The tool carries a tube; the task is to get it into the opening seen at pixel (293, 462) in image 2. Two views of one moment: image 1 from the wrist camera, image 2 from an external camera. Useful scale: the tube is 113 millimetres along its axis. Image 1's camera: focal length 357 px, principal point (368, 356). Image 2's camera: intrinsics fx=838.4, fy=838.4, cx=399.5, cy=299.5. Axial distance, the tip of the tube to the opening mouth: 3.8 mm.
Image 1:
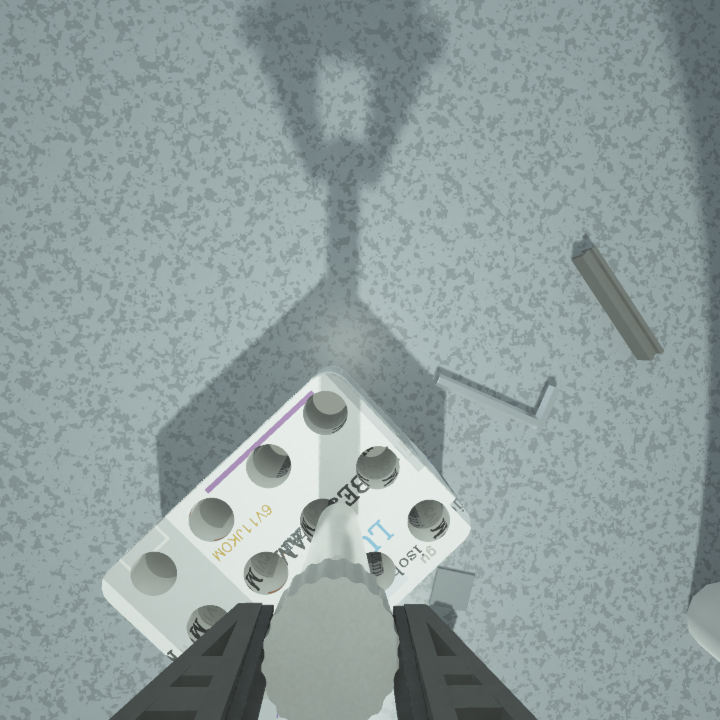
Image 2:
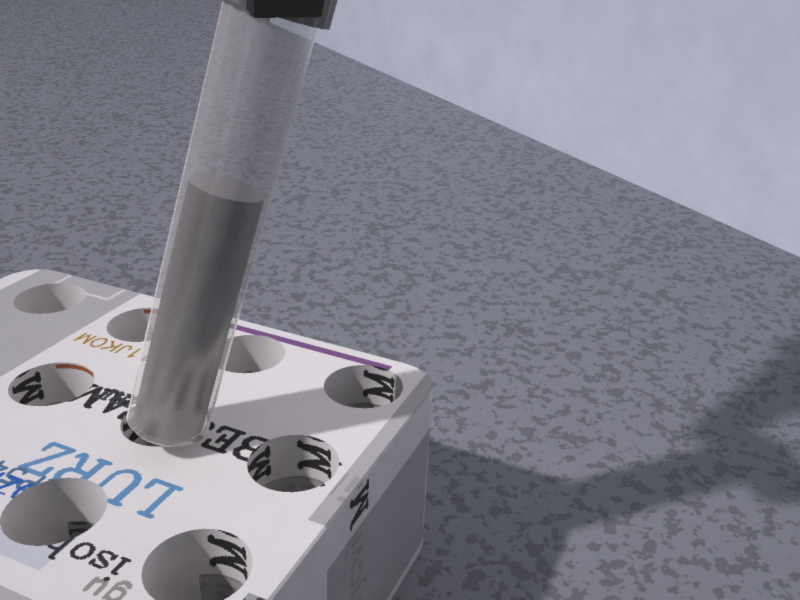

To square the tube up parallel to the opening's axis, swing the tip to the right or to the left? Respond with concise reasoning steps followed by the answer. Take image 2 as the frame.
Tip at (167, 426)
50 mm back along its center line: (214, 239)
If it were straight, that would be at (146, 237)
The difference has a component of 66.9 px to the right
At about 4.67 px/mm, that's 66.9 / 4.67 = 14.3 mm
Its back end leans asin(14.3 / 50) = 17° that way, so its tip points to the left
Final answer: right
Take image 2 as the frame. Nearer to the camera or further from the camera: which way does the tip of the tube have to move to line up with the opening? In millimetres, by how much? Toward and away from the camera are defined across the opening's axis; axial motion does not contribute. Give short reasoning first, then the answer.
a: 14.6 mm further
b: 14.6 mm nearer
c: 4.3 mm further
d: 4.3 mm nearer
Image 2: tip at (167, 426), opening at (293, 462)
Image 1: tip at (338, 524), opening at (377, 467)
Let g be the gap along the axis, d the offset away from image 2's camera, and s the offset to the right in image 2
s ≈ -29.2 mm
In image 2 it looks 10.2 mm out along the axis: 0.79 g + 0.61 d + 0.06 s = 10.2
In image 1 it looks -25.0 mm across the axis (right is positive): -0.91 d + 0.4 s = -25.0
Solving: g = 3.8 mm, d = 14.6 mm
Final answer: b
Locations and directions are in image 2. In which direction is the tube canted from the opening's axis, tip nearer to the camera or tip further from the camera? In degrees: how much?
2° nearer
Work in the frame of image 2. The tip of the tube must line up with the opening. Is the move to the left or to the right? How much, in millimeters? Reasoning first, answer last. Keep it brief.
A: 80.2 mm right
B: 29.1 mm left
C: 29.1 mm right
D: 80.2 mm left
Tip at (167, 426), opening at (293, 462)
Gap along the axis ≈ 3.8 mm
Pushed straight in, it lands at (168, 438)
Its miss has a component of 122.9 px to the left
Scale that way ≈ 4.22 px/mm
Offset = 122.9 / 4.22 = 29.1 mm
Final answer: C
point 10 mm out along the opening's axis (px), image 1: (379, 475)
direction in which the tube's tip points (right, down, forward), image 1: [-0.07, 0.25, 0.97]
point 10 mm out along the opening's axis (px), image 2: (292, 427)
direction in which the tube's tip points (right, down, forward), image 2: [-0.31, 0.89, 0.34]
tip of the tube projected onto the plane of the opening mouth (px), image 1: (338, 520)
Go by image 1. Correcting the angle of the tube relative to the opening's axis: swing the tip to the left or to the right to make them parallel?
right
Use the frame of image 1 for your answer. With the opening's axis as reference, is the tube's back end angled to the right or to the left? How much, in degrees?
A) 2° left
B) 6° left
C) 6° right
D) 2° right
D
